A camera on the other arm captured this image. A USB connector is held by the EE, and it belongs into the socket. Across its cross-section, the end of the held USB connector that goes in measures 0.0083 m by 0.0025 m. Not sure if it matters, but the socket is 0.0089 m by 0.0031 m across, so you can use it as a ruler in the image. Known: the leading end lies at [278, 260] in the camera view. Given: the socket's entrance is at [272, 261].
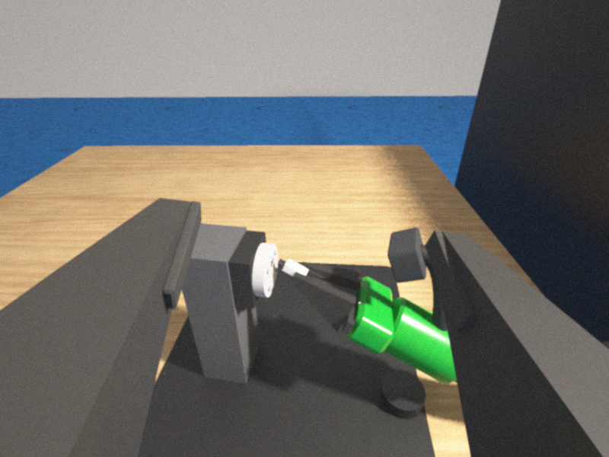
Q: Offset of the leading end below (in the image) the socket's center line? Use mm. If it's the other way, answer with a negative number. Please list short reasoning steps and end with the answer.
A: Leading end at [278, 260], socket at [272, 261]
Gap along the axis ≈ 5.8 mm
Pushed straight in, it lands at [272, 260]
Its miss has a component of 1.8 px up in the image
Scale that way ≈ 1.07 px/mm
Offset = 1.8 / 1.07 = 1.7 mm
Answer: -1.7
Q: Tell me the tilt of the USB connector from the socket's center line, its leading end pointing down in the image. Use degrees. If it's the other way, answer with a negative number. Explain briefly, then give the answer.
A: Leading end at [278, 260]
20 mm back along its center line: [297, 270]
If it were straight, that would be at [299, 262]
The difference has a component of 8.3 px down in the image
At about 1.08 px/mm, that's 8.3 / 1.08 = 7.7 mm
Its tail end leans asin(7.7 / 20) = 23° that way, so its leading end points up in the image
Answer: -23
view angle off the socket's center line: 77°
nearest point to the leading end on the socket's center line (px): [278, 262]
